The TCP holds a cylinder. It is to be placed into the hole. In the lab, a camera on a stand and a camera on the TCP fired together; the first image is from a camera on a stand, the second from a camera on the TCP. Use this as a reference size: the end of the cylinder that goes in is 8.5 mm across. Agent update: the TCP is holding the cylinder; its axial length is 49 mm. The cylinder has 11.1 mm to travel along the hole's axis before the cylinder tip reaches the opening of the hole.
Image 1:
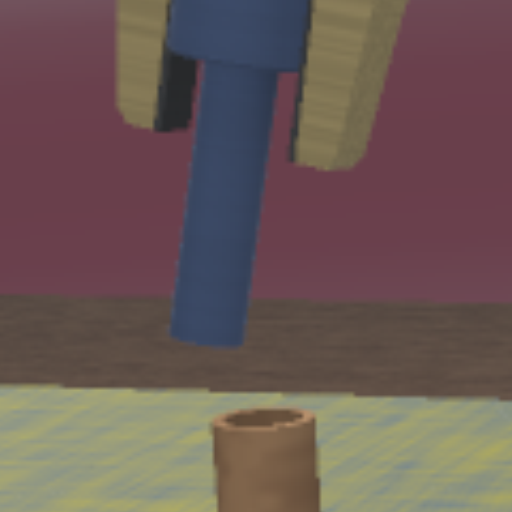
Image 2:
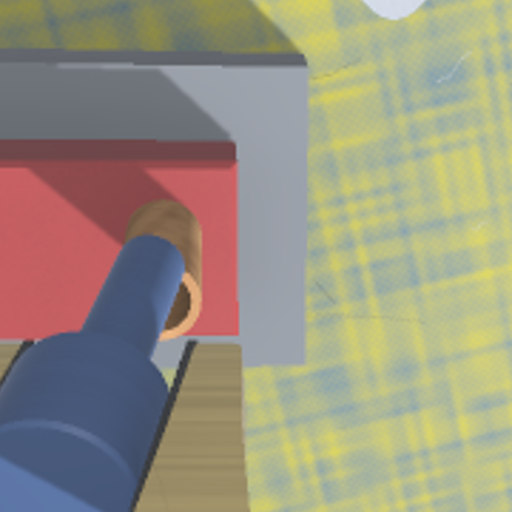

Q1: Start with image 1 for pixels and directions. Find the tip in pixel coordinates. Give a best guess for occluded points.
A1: [206, 338]
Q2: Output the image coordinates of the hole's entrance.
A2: [263, 418]
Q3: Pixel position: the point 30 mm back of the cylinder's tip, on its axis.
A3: [240, 75]
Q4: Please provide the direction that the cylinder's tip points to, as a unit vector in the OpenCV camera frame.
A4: [-0.13, 0.99, 0.09]
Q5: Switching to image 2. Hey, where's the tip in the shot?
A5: [151, 264]
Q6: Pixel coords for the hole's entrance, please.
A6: [157, 301]
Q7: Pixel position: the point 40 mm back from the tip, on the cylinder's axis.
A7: [72, 444]
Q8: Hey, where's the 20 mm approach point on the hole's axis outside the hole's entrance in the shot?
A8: [152, 361]
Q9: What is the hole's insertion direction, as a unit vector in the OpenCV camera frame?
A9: [-0.17, -0.38, 0.91]
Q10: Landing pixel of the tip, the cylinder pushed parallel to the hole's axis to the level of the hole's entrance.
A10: [154, 236]
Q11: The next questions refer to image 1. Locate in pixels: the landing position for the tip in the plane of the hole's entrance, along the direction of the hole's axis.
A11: [212, 435]
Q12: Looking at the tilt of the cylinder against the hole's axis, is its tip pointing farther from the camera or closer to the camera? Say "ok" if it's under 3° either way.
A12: ok
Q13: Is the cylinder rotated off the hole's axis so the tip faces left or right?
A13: Left
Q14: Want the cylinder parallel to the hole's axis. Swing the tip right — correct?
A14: Yes
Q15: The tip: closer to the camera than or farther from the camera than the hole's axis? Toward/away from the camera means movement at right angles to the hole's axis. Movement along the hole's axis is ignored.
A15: Closer
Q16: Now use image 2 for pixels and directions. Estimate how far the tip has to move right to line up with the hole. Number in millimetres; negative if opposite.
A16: 1
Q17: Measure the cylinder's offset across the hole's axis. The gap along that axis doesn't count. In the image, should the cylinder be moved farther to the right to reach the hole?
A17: Yes
